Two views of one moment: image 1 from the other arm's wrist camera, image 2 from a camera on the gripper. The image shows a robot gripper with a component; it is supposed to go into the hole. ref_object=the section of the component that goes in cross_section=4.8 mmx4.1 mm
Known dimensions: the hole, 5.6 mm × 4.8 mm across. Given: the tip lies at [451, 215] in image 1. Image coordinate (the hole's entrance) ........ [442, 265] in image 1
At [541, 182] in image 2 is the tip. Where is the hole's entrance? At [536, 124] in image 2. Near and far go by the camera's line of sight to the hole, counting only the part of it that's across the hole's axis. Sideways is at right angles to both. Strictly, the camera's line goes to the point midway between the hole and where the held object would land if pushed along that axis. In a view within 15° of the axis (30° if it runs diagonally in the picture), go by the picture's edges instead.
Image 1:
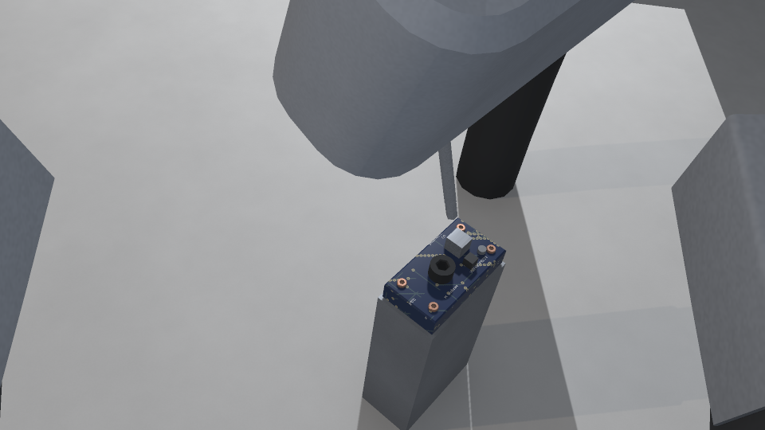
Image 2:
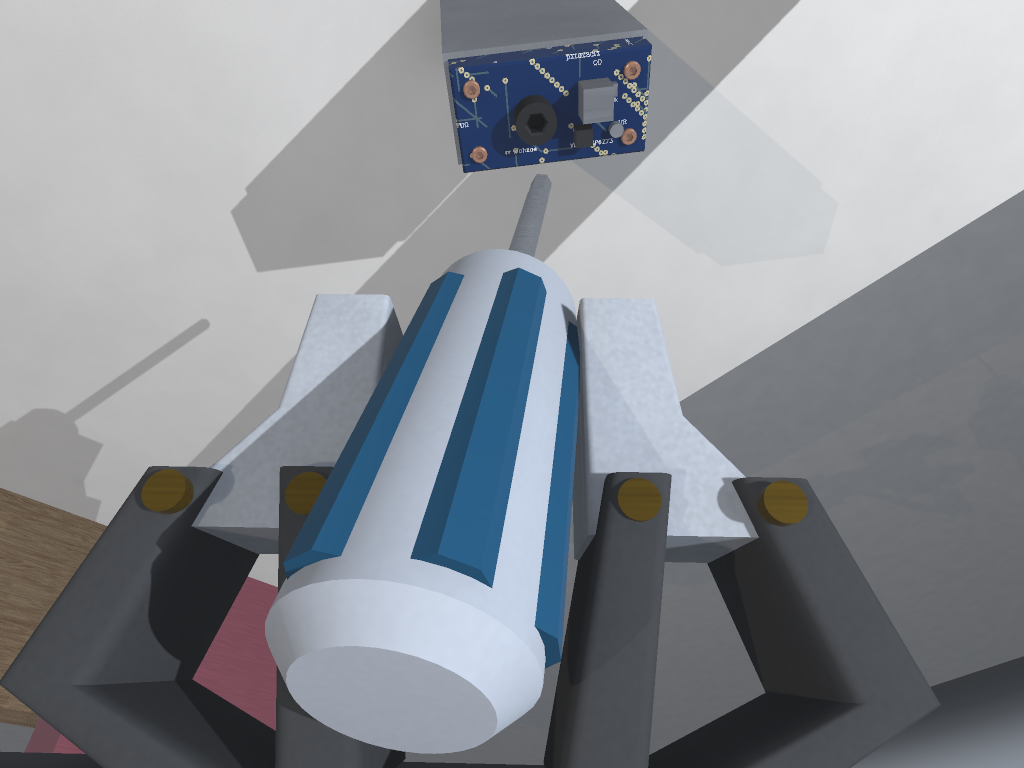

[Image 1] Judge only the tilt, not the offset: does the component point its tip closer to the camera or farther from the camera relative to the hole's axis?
Farther

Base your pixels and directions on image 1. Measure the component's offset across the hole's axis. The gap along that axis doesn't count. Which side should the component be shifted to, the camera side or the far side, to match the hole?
The far side, 3.2 mm.

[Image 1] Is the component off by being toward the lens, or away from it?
Toward the lens, 3.2 mm.

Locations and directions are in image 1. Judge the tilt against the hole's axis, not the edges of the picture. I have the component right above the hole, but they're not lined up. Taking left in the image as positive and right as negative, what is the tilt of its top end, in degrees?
12°

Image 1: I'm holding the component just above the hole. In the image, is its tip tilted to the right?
Yes

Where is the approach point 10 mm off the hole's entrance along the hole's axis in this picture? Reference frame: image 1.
[446, 251]

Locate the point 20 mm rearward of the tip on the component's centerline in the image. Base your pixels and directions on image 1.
[448, 186]

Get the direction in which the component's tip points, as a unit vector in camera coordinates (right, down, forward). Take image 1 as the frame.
[0.14, 0.57, 0.81]

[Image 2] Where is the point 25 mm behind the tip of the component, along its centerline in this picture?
[529, 223]

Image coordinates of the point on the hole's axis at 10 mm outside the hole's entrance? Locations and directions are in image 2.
[541, 137]

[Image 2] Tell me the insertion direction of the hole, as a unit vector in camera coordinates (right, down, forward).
[-0.10, -0.67, 0.73]

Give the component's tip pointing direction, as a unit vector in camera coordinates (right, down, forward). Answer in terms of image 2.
[0.13, -0.59, 0.79]

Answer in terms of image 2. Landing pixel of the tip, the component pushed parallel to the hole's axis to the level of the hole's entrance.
[523, 125]

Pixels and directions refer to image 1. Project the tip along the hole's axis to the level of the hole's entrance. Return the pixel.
[437, 269]
